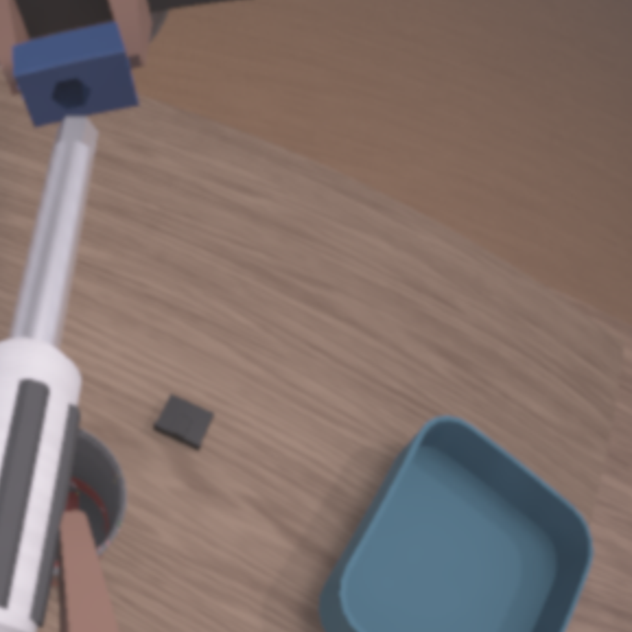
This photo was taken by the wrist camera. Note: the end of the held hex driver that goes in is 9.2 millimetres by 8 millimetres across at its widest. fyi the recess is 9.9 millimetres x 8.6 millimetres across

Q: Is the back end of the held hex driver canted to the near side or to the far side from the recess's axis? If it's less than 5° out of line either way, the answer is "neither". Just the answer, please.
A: neither

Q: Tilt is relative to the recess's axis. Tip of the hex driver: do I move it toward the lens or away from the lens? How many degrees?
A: Away from the lens, 2°

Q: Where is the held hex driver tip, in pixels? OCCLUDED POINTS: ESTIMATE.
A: (77, 129)

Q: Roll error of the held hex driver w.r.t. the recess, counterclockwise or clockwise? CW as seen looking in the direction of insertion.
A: clockwise

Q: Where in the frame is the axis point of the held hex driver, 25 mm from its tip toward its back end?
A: (62, 202)

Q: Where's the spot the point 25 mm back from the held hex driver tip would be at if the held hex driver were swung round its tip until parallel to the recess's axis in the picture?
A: (88, 197)

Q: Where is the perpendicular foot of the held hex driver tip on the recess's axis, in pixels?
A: (76, 128)

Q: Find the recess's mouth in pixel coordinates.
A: (71, 94)

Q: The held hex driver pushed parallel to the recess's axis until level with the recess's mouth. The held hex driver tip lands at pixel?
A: (72, 94)

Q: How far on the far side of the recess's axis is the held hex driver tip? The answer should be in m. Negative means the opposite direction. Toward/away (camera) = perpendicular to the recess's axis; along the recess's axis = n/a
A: 0.000

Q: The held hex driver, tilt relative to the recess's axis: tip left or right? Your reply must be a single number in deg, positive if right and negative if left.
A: +12

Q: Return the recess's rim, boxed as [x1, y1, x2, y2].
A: [51, 78, 90, 109]
